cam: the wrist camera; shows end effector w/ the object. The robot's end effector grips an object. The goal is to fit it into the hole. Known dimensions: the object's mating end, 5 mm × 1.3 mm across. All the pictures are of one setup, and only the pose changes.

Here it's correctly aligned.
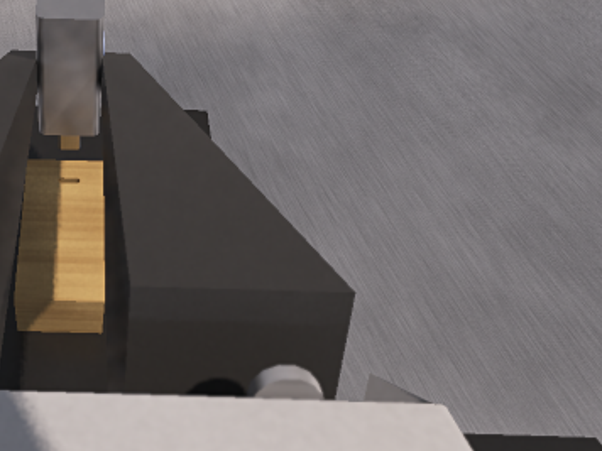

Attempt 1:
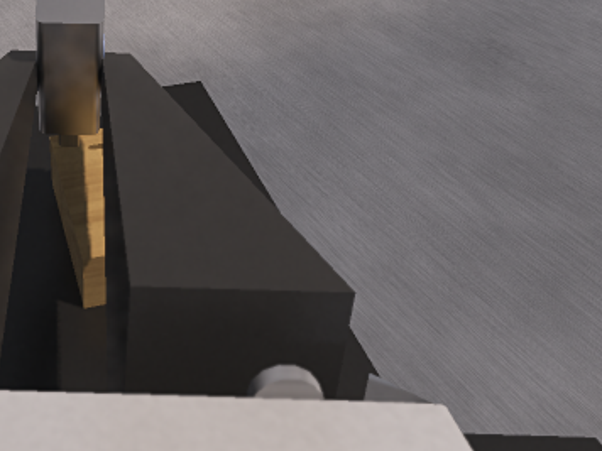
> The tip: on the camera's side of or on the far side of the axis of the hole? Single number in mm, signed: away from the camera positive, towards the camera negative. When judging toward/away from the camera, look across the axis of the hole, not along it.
0.1
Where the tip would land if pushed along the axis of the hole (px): [69, 146]
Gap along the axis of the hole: 0.6 mm

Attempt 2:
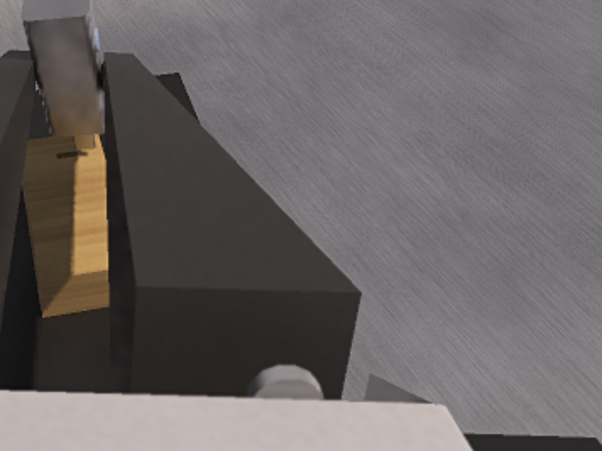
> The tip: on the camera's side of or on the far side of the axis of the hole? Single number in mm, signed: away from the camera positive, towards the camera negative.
-0.5
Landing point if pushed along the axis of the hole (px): [85, 156]
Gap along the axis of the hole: 3.4 mm

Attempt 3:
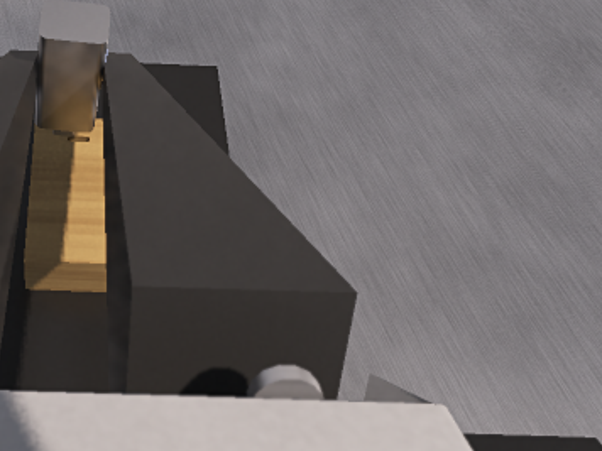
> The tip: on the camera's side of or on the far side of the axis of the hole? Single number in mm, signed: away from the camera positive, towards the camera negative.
0.0
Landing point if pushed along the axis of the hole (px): [63, 138]
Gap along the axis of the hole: 2.0 mm

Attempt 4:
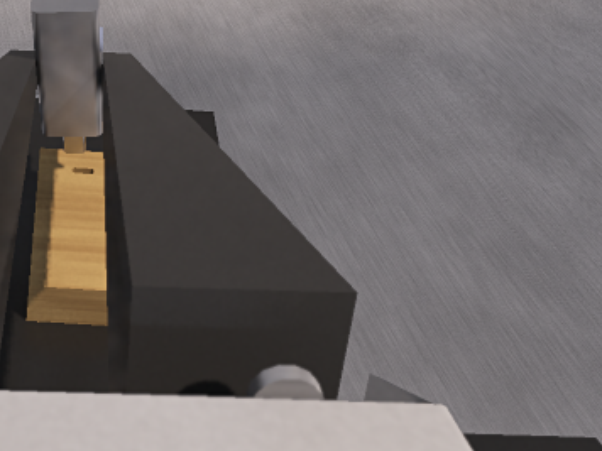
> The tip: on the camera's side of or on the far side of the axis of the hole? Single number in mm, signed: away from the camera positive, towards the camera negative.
-2.4
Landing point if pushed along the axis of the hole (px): [71, 177]
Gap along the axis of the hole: 9.8 mm
